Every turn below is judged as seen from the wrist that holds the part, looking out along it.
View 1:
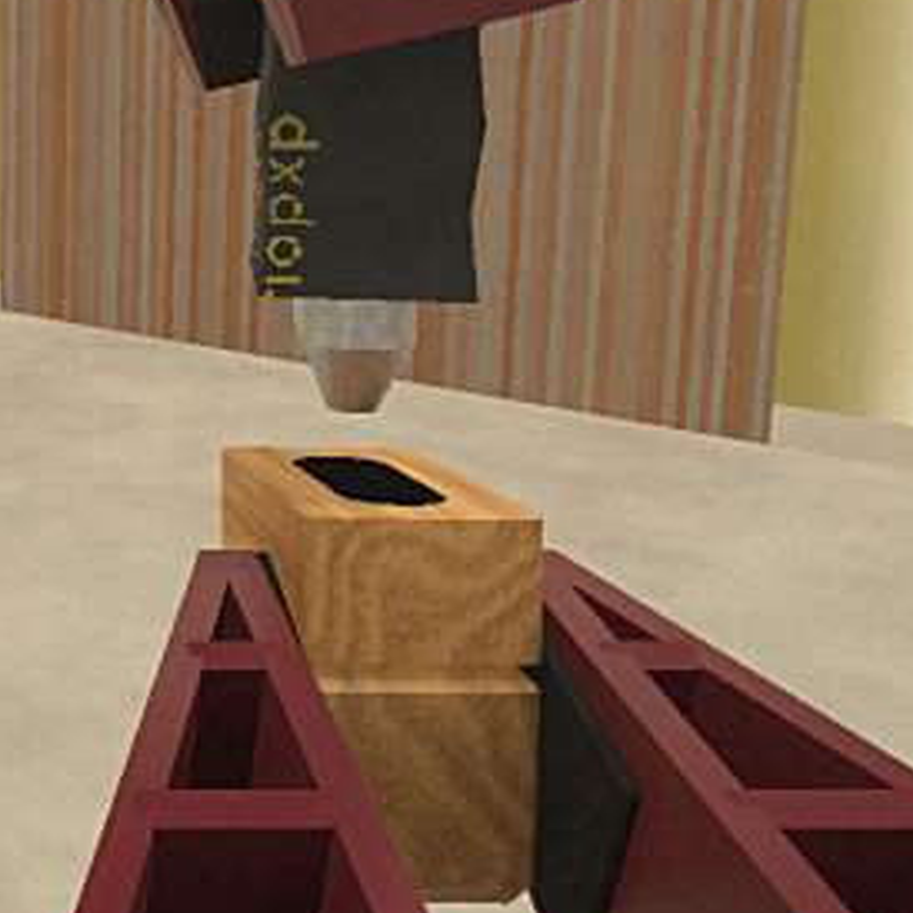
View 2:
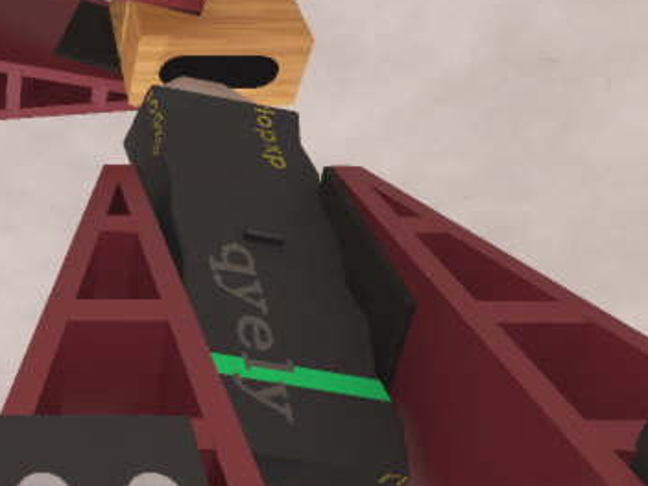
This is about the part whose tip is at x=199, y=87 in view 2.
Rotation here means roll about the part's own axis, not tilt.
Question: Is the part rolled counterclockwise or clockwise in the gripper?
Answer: clockwise

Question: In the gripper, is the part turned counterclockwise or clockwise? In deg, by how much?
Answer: clockwise, 11.2°
